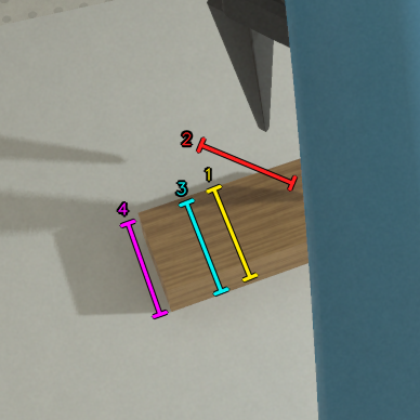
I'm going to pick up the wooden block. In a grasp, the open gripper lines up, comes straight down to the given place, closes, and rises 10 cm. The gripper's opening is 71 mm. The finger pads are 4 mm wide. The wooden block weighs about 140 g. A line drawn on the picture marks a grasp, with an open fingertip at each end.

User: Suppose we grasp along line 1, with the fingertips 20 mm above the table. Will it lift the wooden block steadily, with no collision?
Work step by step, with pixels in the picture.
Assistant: Open fingertips: (214, 189) and (250, 277)
Way in: clear.
The fingers overlap it by 11 mm from their tips.
Width at the pads: 60 mm
Once gripped, the pads press on it head-on.
Weight: about 140 g
Center of mass: (243, 231), 8 mm horizontally from the middle of where it's gripped
The pads can hold that.
Answer: Yes.
